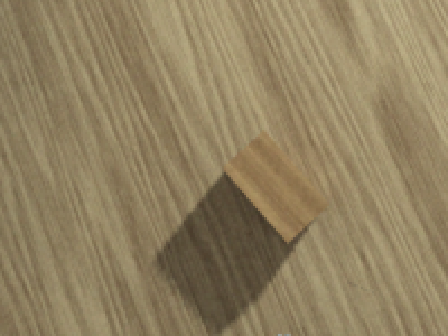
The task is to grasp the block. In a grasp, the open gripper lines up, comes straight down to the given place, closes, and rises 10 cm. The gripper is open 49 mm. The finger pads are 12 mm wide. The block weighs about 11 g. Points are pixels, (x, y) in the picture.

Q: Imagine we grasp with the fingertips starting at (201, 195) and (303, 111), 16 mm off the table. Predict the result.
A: It's held firmly, and lifts cleanly.
